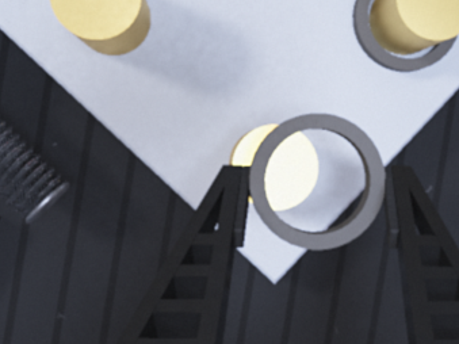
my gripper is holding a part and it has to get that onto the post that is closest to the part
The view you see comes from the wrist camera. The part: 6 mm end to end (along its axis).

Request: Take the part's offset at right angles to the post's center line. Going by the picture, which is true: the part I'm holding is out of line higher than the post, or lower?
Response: lower
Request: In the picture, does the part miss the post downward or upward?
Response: It misses downward in the picture.
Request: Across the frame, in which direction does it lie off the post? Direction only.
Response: right
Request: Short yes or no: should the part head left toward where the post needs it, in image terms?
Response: Yes
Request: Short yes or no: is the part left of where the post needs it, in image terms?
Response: No
